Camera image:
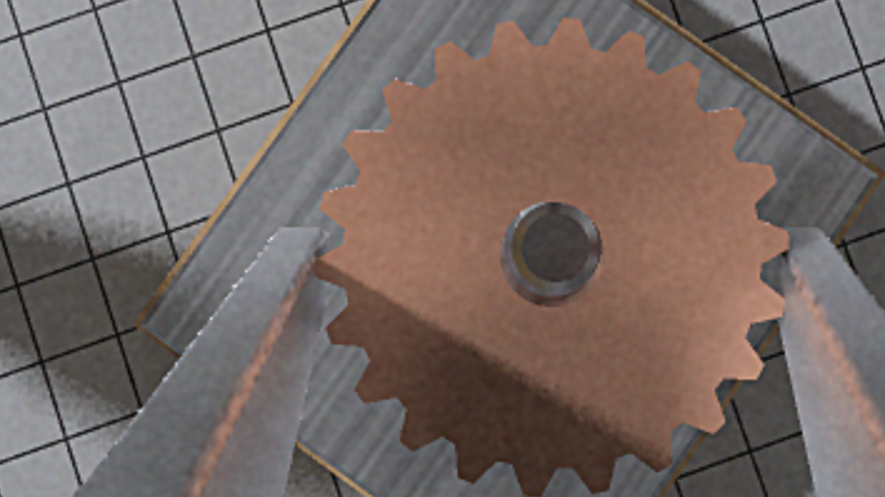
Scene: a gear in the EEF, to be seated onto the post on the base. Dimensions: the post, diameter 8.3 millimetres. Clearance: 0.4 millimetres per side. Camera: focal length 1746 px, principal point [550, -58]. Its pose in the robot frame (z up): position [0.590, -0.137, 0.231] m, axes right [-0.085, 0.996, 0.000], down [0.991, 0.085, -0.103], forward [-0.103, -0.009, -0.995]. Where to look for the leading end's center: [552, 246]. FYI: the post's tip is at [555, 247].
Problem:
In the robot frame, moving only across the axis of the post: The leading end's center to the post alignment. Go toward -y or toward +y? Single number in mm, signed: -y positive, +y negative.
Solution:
0
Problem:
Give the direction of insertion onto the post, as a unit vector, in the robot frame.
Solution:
[0.00, 0.00, -1.00]
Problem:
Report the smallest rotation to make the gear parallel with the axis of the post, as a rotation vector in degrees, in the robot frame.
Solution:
[0, 0, 0]
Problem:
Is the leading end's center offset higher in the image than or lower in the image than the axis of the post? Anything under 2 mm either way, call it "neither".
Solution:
neither
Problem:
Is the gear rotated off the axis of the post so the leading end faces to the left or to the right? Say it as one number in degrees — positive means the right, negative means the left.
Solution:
0
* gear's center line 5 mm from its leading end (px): [552, 250]
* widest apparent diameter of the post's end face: 69 px
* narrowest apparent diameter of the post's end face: 67 px
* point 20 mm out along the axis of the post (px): [556, 265]
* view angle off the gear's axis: 4°
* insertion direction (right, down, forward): [0.00, 0.10, 0.99]
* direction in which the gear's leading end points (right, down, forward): [0.00, 0.10, 0.99]
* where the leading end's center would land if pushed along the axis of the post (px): [552, 246]
